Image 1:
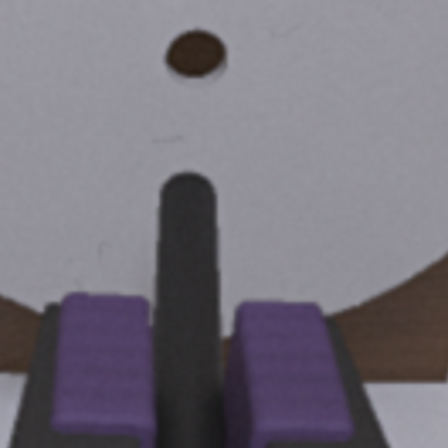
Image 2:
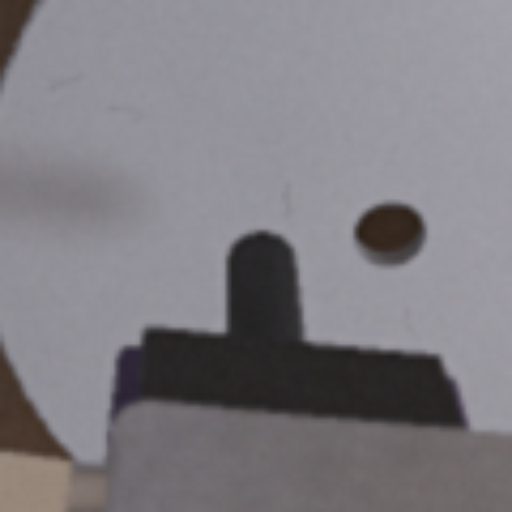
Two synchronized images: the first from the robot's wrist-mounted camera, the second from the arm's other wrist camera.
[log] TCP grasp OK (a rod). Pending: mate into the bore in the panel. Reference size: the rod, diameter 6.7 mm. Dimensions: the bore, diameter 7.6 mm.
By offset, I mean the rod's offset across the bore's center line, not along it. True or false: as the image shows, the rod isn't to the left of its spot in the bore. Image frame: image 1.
False
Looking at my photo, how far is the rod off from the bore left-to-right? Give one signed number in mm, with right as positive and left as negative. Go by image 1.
-3.6 mm
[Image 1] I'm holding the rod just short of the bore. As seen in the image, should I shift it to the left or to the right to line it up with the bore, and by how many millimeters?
To the right, 3.6 mm
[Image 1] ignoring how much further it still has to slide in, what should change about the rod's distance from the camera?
make it closer
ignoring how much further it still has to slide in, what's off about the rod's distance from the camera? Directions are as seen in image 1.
it's too far
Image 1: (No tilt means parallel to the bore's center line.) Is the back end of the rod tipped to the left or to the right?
left
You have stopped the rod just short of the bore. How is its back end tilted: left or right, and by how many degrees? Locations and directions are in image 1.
Left, 4°
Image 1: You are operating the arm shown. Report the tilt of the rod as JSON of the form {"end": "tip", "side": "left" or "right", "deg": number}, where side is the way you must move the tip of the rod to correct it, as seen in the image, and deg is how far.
{"end": "tip", "side": "left", "deg": 4}
